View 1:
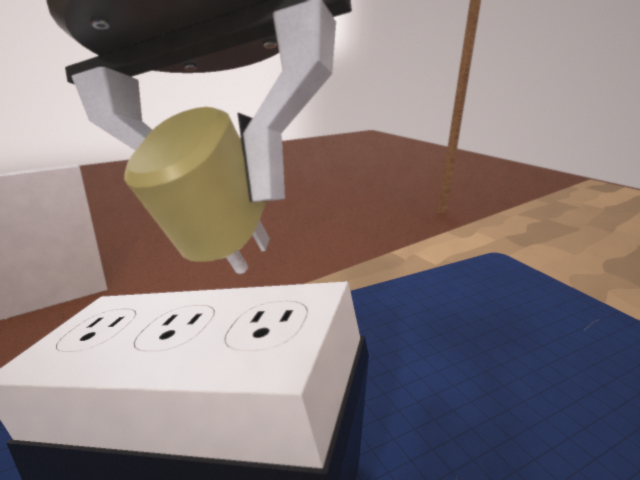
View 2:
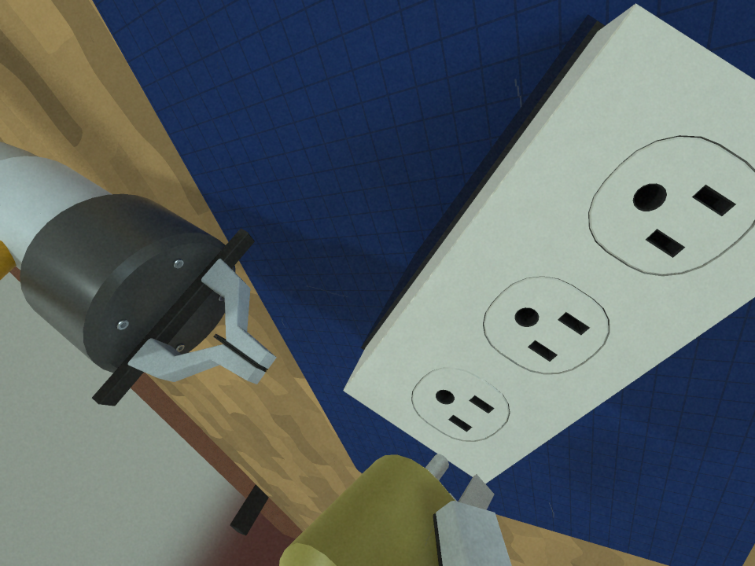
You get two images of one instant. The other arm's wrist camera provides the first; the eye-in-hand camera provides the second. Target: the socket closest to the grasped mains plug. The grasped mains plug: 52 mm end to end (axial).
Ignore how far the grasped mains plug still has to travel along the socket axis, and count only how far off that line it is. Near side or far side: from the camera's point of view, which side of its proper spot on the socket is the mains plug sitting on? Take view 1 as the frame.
Far side

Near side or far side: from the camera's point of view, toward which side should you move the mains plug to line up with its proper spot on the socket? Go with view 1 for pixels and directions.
Near side

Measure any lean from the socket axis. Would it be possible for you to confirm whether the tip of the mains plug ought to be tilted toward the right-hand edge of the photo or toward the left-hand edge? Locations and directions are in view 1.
It ought to be tilted toward the left-hand edge.

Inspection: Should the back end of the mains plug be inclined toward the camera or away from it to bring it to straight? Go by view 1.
The back end should be inclined 20° away from the camera.

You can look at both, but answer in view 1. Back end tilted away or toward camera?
toward

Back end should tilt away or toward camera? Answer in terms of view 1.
away
